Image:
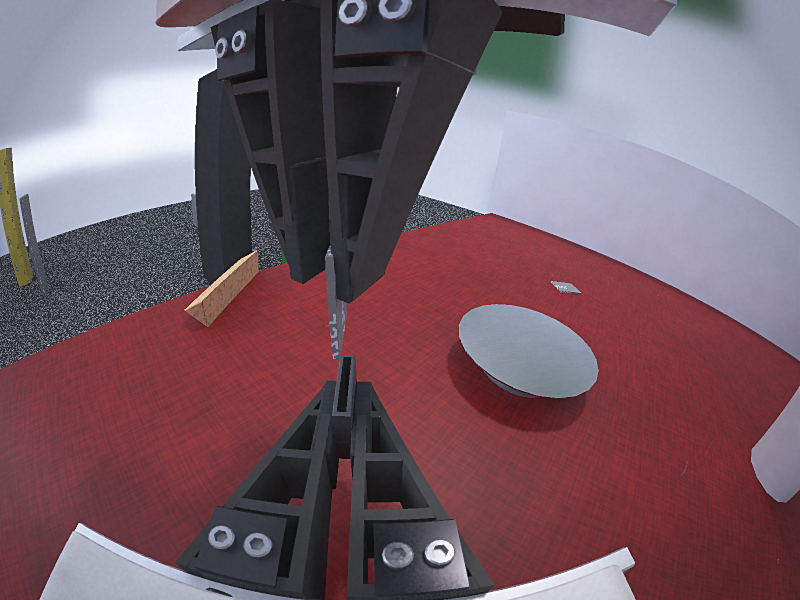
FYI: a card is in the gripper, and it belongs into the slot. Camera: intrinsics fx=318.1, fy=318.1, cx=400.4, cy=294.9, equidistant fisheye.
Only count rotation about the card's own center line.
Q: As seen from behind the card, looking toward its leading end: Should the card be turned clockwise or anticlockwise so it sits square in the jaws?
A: Clockwise
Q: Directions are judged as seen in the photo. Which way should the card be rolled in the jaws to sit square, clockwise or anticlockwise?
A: Clockwise
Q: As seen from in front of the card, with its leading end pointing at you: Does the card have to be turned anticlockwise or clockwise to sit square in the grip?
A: Anticlockwise
